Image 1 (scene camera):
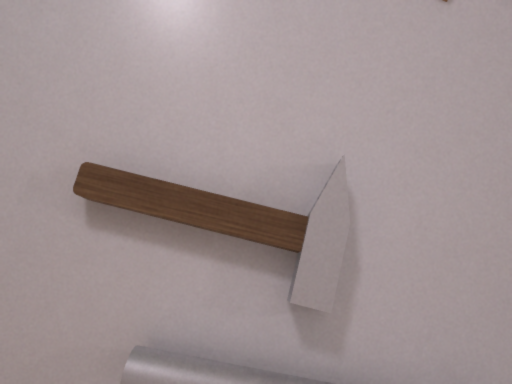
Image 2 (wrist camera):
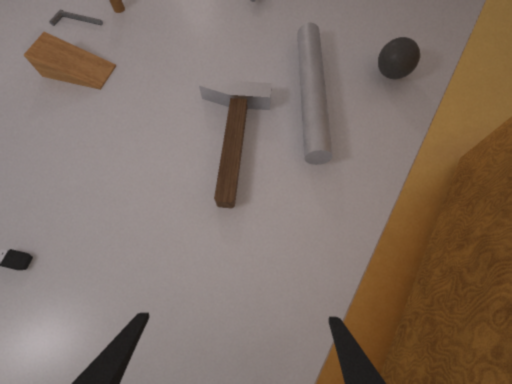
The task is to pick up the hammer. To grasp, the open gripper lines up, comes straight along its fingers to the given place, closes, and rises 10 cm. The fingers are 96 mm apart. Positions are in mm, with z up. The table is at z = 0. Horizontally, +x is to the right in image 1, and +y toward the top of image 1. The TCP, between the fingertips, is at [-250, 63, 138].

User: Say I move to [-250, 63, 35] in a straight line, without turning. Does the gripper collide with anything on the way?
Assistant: No.
